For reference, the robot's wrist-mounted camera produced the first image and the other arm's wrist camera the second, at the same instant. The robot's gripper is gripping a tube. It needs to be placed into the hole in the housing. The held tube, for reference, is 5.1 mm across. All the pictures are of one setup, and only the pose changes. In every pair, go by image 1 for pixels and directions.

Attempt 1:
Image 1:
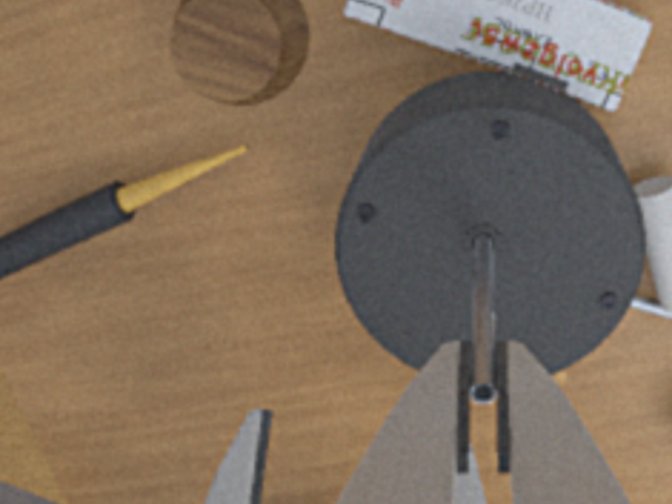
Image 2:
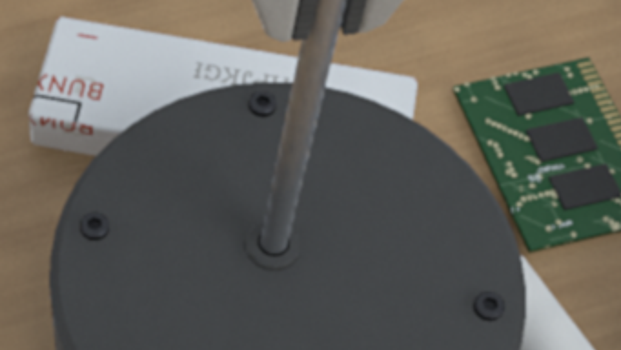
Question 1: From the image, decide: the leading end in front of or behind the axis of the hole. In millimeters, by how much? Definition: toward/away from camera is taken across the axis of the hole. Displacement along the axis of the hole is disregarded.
0.0 mm
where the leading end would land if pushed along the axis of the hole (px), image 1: (483, 243)
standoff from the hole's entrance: 0.1 mm

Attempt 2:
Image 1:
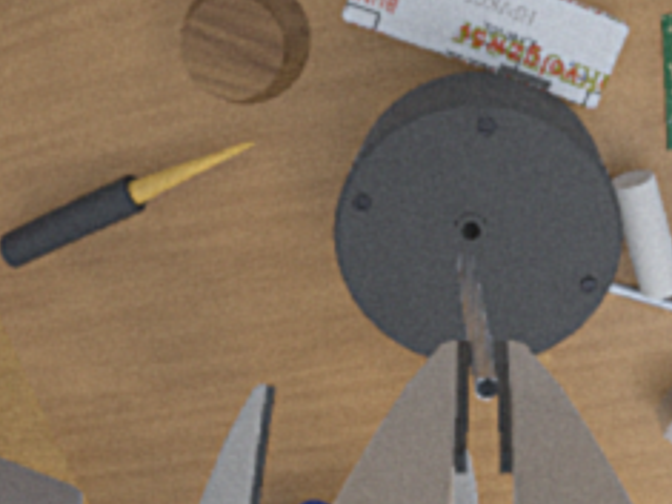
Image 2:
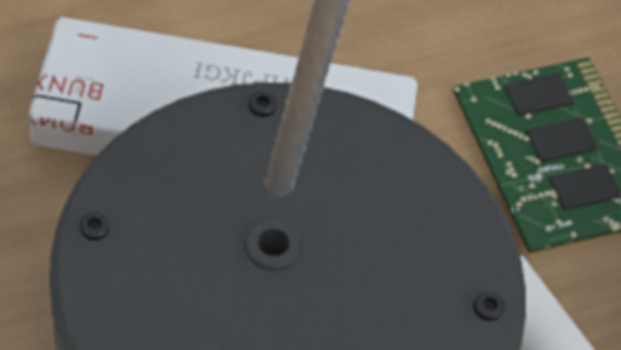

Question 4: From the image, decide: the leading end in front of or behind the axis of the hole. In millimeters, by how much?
behind, 0.1 mm
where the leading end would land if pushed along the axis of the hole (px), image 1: (466, 231)
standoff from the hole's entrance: 19.7 mm

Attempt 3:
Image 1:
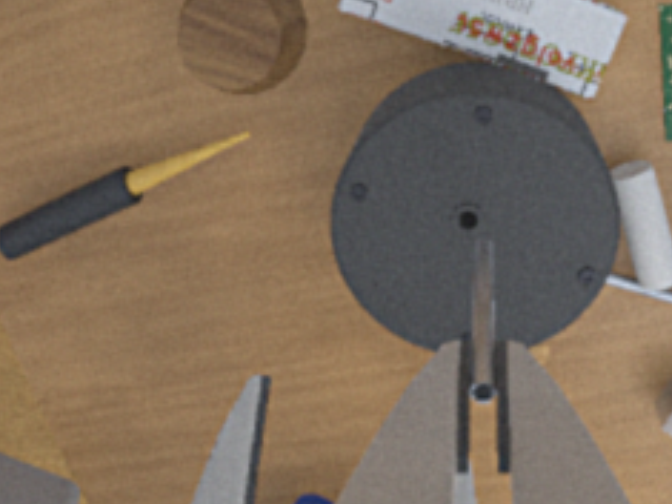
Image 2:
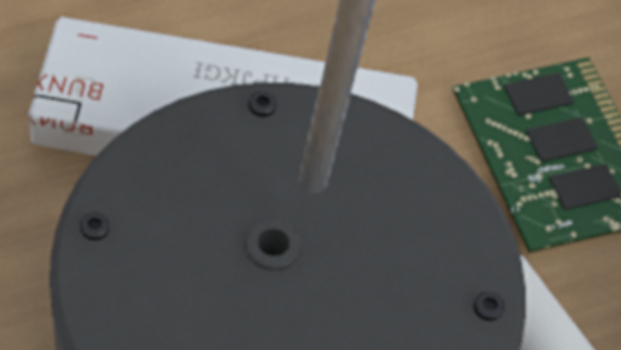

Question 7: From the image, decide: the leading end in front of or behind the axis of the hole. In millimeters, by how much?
in front, 0.2 mm
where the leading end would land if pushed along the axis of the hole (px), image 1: (483, 220)
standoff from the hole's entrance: 19.4 mm

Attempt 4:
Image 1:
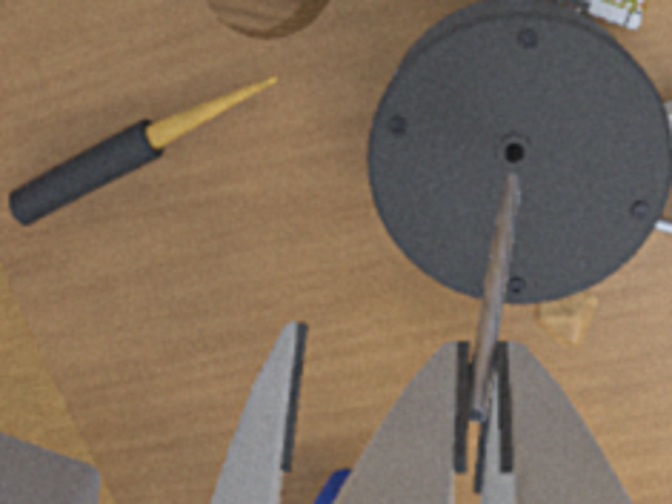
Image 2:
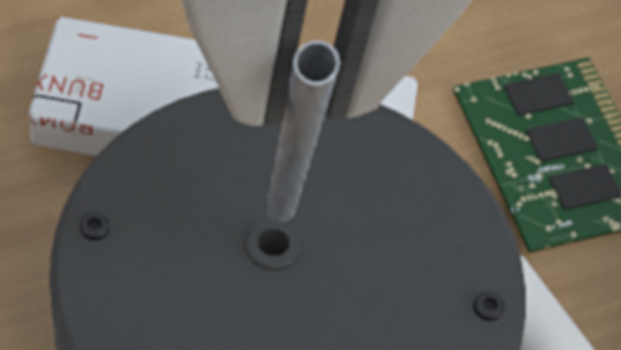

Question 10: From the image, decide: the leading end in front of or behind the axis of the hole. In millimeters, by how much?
behind, 3.0 mm
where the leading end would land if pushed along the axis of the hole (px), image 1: (510, 163)
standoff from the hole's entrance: 16.8 mm

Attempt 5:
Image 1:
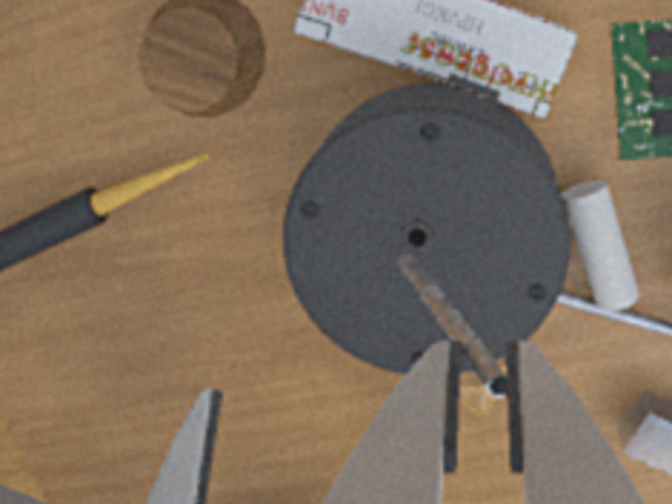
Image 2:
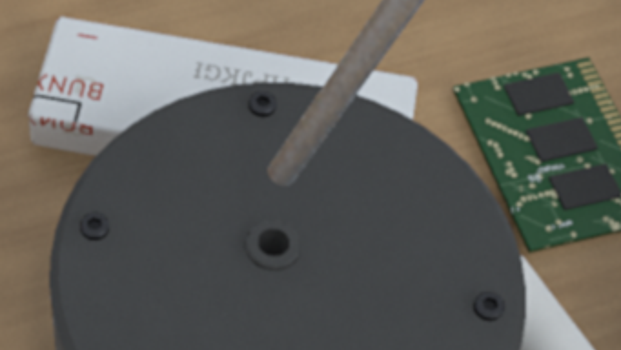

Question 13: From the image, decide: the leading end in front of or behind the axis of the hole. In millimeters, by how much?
in front, 0.4 mm
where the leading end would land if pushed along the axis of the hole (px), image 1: (413, 235)
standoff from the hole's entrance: 22.0 mm

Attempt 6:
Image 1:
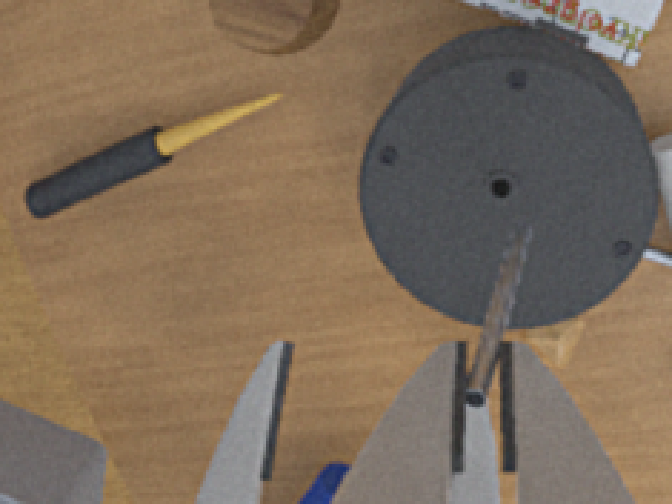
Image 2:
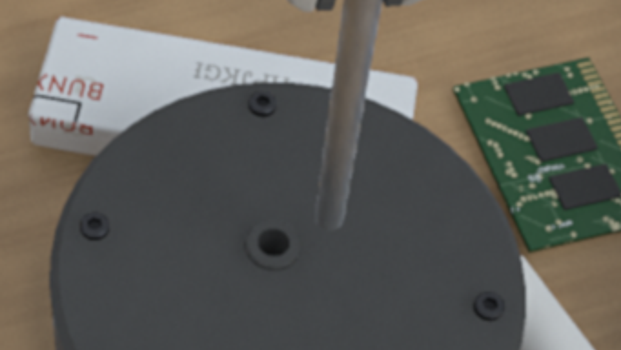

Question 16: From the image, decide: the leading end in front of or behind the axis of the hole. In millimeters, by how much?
behind, 5.1 mm
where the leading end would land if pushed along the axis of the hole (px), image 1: (523, 206)
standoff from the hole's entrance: 15.8 mm
